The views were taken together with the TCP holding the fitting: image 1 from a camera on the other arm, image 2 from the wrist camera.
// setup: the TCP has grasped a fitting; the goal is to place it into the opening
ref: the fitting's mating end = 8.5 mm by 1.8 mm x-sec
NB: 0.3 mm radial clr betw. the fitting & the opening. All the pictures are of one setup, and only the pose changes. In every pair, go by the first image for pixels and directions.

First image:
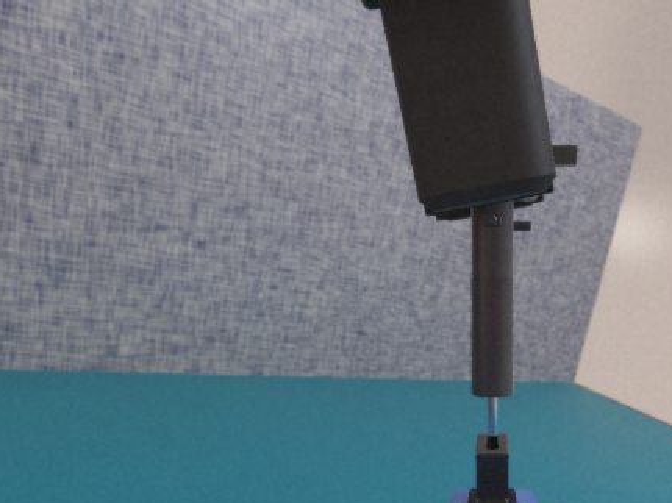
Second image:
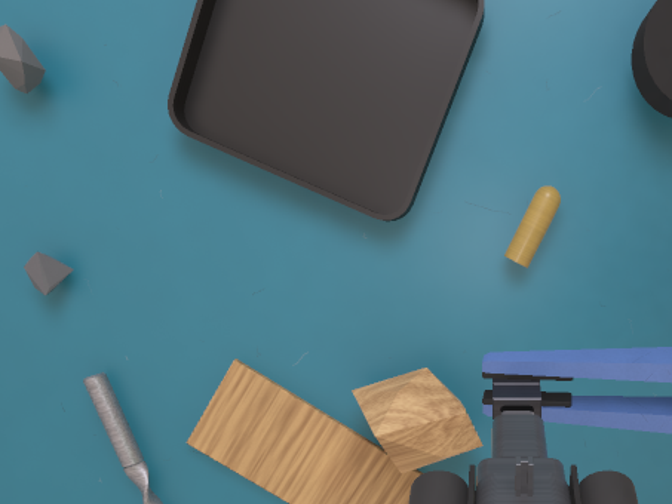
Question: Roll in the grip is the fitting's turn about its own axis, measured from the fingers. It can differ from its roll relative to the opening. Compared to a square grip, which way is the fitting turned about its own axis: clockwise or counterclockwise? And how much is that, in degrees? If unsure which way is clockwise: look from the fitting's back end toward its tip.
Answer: 0°
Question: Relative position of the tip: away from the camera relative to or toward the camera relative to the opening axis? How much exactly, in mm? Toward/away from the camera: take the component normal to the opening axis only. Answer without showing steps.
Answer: 0.0 mm
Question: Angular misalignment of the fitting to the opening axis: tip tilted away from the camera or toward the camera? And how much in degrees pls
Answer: 0°

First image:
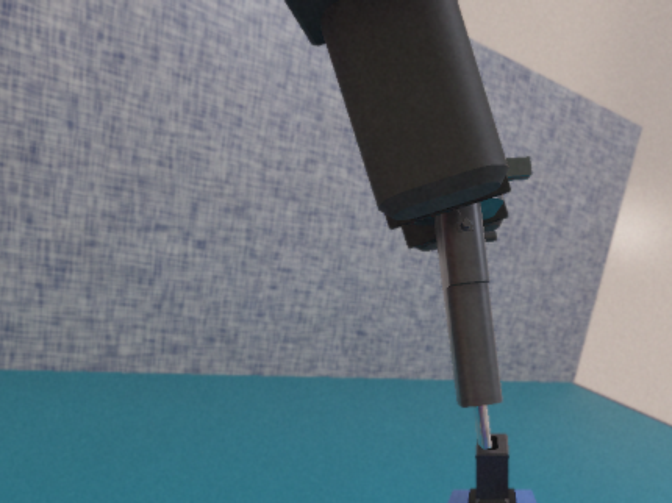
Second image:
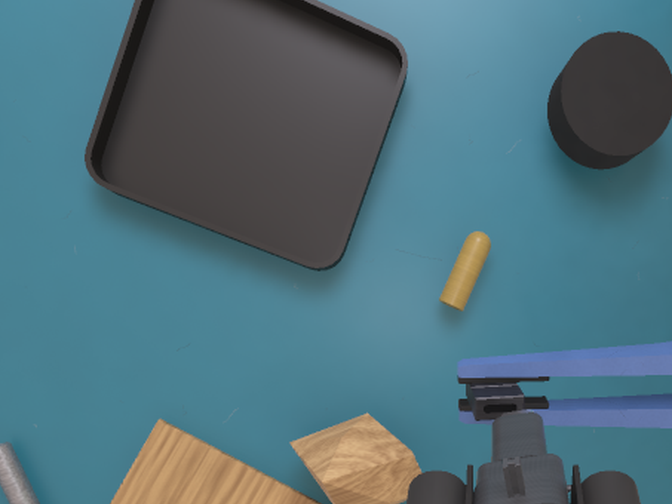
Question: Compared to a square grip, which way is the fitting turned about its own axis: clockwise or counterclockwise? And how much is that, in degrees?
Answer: counterclockwise, 10°
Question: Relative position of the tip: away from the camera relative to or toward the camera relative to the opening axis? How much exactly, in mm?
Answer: toward, 4.4 mm
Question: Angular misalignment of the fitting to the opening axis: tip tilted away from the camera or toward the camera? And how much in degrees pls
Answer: toward, 9°

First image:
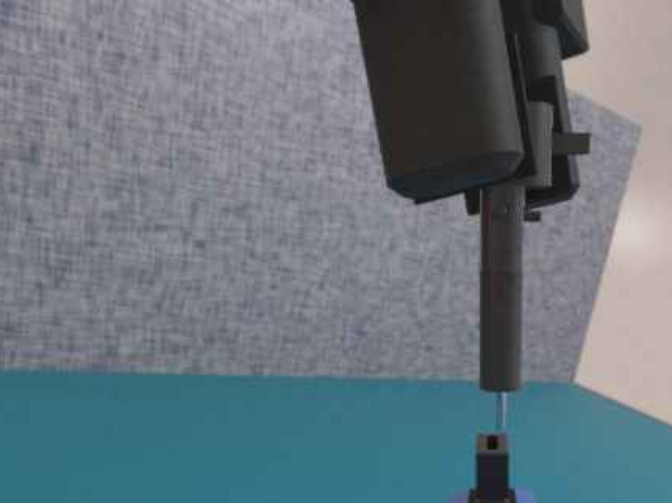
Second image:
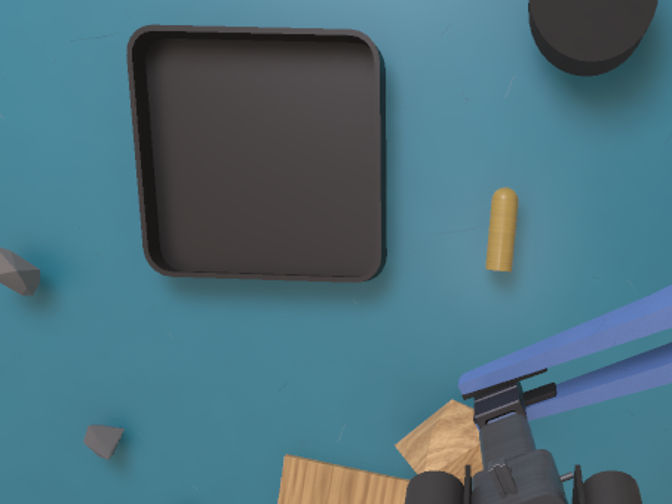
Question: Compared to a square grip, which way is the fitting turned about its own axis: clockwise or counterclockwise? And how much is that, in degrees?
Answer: counterclockwise, 21°
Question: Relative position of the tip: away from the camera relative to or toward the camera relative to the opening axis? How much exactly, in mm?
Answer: toward, 0.9 mm
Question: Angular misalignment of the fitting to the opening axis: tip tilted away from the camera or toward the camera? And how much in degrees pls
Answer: away, 3°

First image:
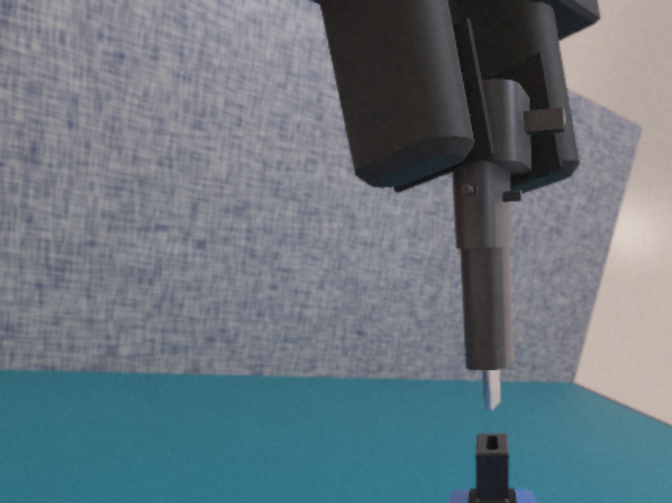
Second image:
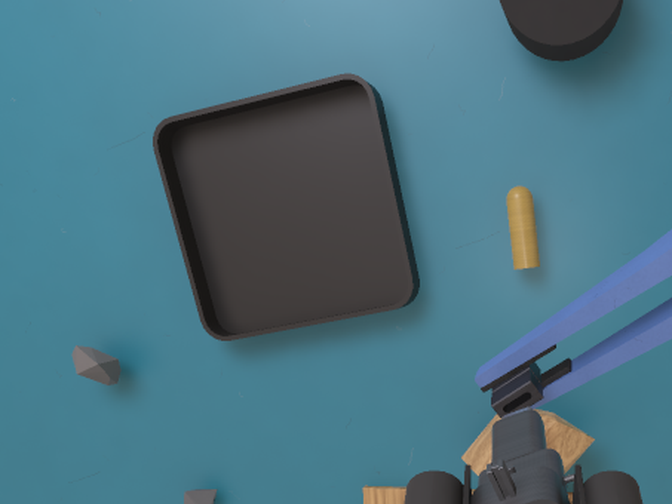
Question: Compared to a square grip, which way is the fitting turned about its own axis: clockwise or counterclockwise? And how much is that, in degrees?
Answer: counterclockwise, 22°
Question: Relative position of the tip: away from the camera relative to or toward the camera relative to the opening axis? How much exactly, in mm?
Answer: 0.0 mm
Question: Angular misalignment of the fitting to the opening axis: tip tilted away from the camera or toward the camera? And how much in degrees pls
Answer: toward, 1°

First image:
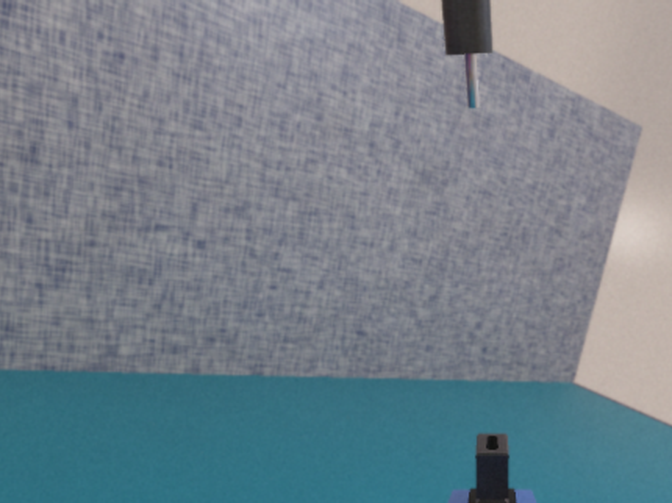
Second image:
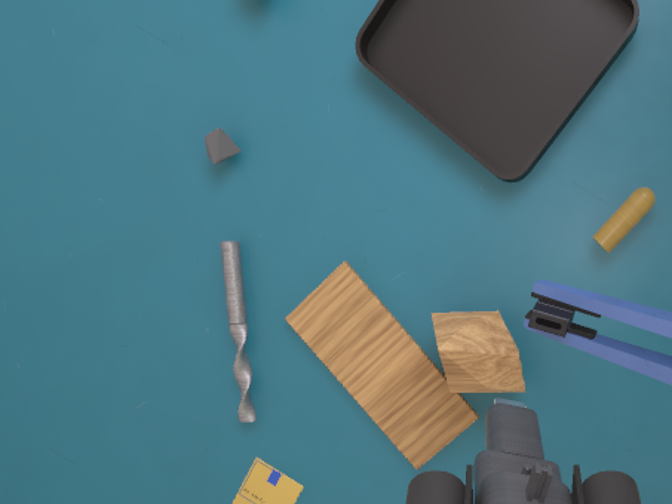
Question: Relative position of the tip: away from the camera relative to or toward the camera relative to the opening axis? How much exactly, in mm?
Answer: toward, 0.2 mm
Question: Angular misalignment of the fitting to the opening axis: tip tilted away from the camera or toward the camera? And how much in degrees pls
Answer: away, 16°
